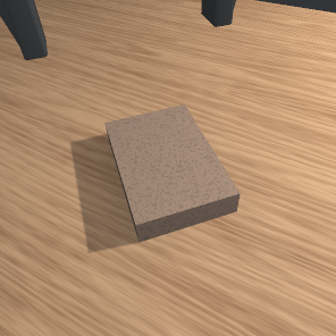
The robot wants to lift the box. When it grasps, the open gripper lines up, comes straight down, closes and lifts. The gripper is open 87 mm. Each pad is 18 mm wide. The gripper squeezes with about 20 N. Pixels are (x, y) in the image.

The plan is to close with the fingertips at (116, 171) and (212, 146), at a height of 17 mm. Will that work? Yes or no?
Yes
